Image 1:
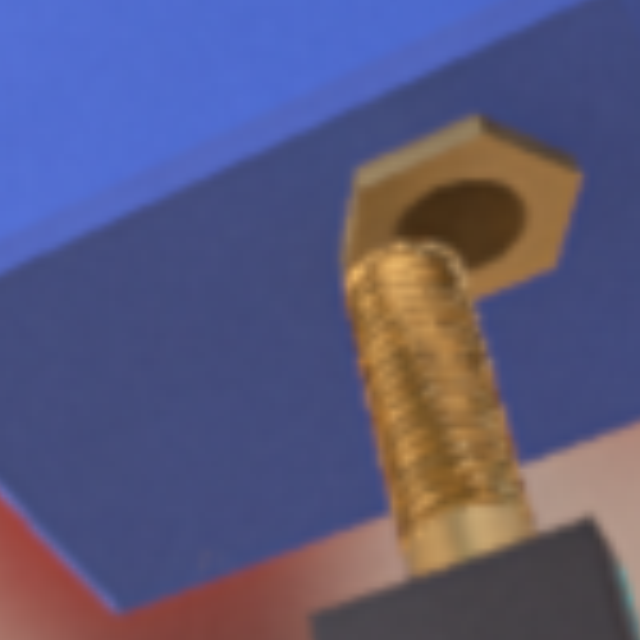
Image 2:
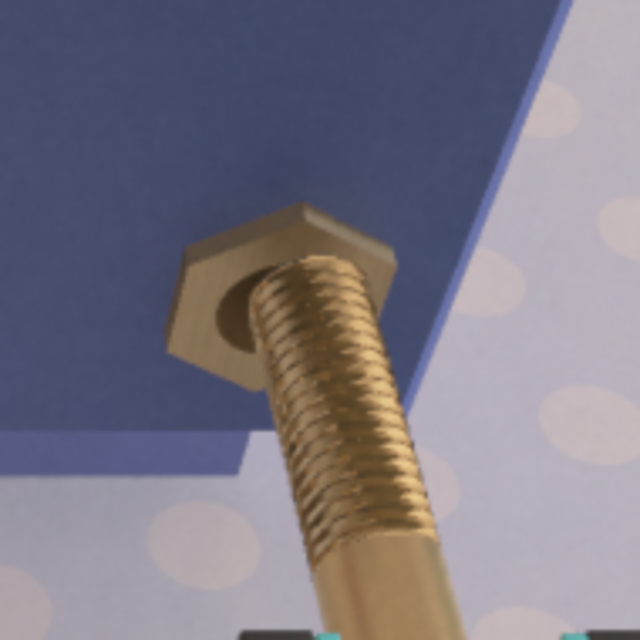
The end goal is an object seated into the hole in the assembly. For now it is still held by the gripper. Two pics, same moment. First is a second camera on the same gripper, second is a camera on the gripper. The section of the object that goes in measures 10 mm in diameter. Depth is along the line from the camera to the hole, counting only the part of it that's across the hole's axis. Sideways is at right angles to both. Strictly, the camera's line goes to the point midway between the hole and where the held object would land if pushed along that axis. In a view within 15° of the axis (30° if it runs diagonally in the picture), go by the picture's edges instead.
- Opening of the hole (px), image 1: (459, 228)
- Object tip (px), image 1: (402, 281)
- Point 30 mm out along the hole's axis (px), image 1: (531, 509)
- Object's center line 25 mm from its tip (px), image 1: (459, 508)
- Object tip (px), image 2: (306, 294)
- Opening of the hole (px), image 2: (279, 310)
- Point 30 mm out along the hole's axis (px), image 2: (339, 582)
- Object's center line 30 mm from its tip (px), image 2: (381, 582)
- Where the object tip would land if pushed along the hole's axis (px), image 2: (299, 264)
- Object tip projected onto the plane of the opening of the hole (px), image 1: (395, 251)
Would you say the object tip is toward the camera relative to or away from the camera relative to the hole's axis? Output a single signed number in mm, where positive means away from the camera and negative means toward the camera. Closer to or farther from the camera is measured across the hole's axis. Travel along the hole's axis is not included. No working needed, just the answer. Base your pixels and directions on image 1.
1
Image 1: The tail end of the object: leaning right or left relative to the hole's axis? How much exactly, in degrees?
Right, 1°
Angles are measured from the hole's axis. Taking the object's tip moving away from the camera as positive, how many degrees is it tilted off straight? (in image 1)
2°
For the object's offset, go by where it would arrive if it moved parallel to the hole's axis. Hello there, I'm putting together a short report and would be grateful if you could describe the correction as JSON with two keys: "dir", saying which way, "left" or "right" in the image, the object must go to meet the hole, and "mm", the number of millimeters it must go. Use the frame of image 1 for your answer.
{"dir": "right", "mm": 5}
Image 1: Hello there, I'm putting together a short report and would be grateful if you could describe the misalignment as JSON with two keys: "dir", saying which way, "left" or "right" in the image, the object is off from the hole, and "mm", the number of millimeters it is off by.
{"dir": "left", "mm": 5}
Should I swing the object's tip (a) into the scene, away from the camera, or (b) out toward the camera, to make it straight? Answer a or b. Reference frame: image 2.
a
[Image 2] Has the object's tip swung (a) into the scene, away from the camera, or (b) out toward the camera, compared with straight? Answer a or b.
b
